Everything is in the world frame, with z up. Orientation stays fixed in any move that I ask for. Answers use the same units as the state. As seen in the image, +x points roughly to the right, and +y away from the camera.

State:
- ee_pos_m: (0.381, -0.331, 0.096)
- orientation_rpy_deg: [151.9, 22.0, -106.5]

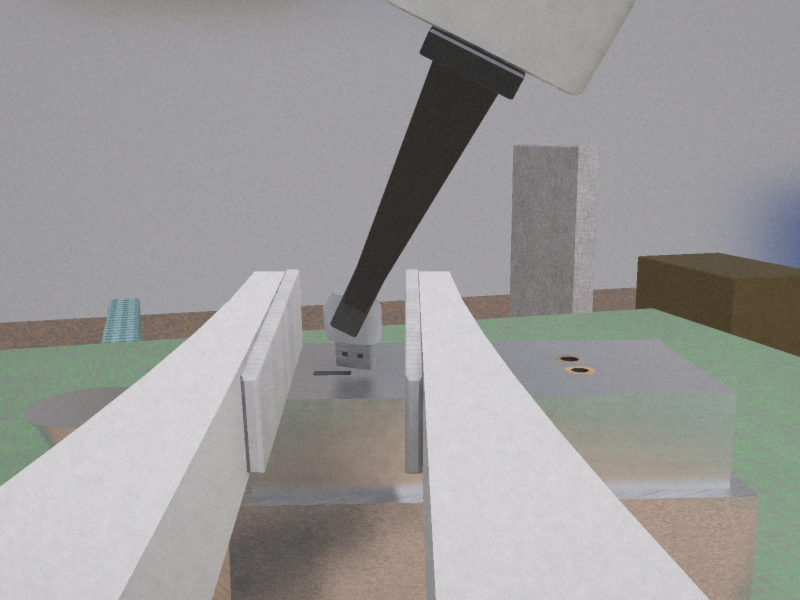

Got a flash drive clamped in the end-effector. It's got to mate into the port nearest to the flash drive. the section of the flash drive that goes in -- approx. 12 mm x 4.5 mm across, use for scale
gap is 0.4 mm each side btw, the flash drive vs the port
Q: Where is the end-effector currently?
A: (0.381, -0.331, 0.096)
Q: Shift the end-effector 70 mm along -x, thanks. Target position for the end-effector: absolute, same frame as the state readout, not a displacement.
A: (0.311, -0.331, 0.096)
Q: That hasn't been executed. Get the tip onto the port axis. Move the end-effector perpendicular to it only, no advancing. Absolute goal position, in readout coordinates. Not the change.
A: (0.373, -0.332, 0.096)
